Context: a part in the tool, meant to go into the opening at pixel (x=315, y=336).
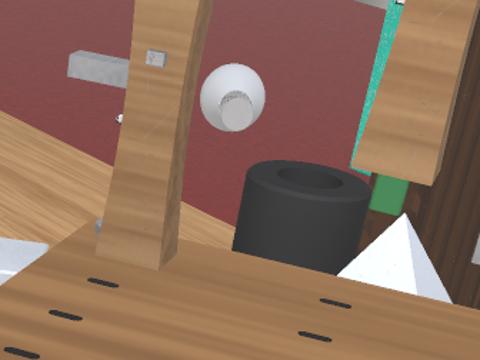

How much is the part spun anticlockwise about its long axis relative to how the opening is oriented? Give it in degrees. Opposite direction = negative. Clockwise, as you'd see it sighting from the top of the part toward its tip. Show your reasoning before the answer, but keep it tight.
Across its tip, its midline runs from (368, 207) to (399, 215)
Matched to the opening, that would run from (368, 207) to (399, 215)
So it's rolled about 0°
Final answer: 0
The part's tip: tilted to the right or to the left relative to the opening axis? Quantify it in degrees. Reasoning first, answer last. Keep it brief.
Tip at (384, 211)
20 mm back along its center line: (430, 46)
If it were straight, that would be at (426, 46)
The difference has a component of 4.1 px to the right
At about 8.62 px/mm, that's 4.1 / 8.62 = 0.5 mm
Its top leans asin(0.5 / 20) = 1° that way, so its tip points to the left
Final answer: 1° left
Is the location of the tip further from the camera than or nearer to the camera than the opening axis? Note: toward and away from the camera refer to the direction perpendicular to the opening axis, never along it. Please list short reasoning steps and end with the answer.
Tip at (384, 211), opening at (315, 336)
Gap along the axis ≈ 17.0 mm
Pushed straight in, it lands at (352, 335)
Its miss has a component of 9.1 px further from the camera
Scale that way ≈ 2.74 px/mm
Offset = 9.1 / 2.74 = 3.3 mm
Final answer: further
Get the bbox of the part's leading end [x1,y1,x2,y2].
[368, 206, 399, 215]
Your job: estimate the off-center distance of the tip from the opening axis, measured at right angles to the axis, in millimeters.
5.7
